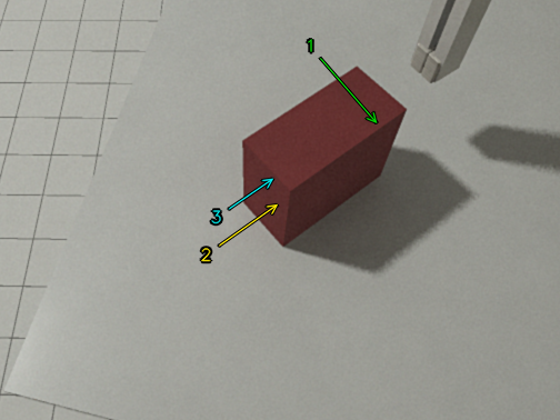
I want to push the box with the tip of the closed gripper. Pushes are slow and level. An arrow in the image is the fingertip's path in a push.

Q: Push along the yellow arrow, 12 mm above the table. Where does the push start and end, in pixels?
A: From [219, 245] to [276, 205]

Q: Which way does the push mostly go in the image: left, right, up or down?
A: right

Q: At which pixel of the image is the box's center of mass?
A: [318, 159]

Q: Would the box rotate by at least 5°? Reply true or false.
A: false
